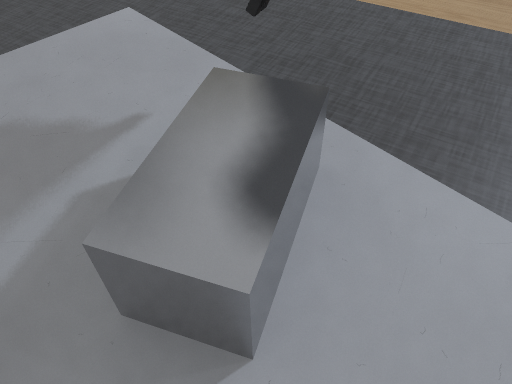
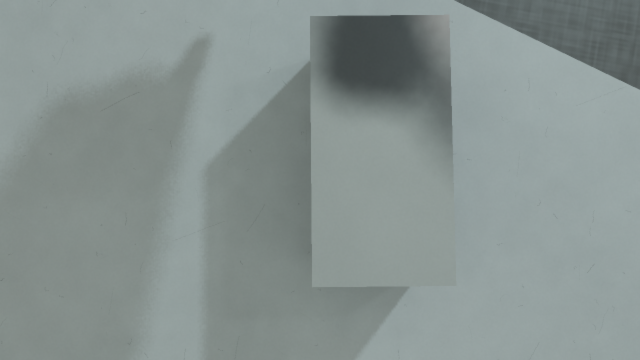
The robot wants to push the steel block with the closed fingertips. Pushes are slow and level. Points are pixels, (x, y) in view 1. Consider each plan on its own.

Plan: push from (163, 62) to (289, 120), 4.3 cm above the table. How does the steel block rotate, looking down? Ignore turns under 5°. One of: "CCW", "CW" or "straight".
CW

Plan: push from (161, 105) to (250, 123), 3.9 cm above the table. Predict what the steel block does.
It slides, and turns clockwise by about 30° (seen from above).

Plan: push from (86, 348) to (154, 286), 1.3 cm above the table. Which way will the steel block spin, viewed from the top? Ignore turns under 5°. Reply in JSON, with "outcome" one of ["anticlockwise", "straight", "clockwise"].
{"outcome": "straight"}

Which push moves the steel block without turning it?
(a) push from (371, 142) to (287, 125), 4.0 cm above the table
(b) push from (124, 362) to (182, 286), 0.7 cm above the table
(b)
